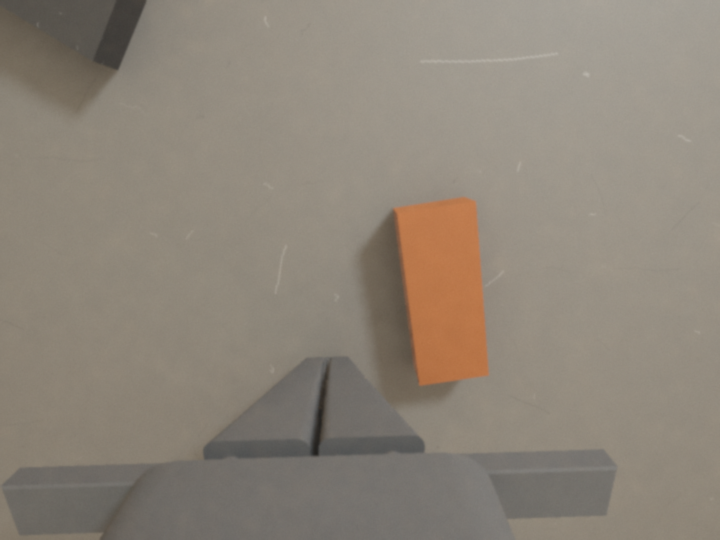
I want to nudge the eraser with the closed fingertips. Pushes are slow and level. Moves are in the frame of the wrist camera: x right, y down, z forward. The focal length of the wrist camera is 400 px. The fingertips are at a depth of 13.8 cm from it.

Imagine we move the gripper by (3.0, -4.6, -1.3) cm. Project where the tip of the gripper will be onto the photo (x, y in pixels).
(419, 230)

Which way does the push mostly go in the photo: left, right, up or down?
up

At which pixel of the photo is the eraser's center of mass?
(441, 292)

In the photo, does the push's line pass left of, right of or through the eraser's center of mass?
Left of it

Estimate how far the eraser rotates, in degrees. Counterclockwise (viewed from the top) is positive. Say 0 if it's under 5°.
-25
